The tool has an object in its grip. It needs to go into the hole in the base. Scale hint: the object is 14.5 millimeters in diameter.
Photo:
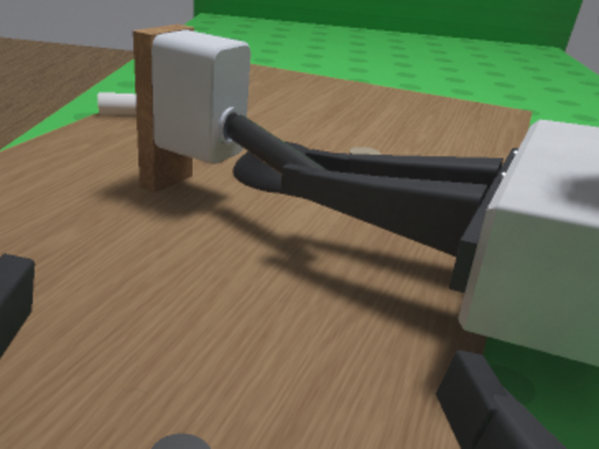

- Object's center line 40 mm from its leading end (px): (285, 159)

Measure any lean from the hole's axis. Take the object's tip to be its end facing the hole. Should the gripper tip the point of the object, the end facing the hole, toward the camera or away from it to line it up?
Toward the camera
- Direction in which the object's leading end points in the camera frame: [-0.62, -0.59, 0.51]
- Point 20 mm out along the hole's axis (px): (261, 135)
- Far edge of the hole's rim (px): (238, 128)
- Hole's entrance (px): (231, 126)
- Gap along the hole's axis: 2.3 mm
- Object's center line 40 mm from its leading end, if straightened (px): (300, 145)

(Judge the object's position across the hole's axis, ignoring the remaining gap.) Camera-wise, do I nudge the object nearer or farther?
nearer

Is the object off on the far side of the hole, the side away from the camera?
Yes

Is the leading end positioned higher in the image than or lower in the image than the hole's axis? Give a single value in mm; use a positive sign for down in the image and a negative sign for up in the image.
-0.5
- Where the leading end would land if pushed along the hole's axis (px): (234, 126)
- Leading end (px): (237, 127)

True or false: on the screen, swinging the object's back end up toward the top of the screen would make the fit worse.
False

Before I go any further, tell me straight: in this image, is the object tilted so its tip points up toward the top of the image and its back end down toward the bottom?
Yes
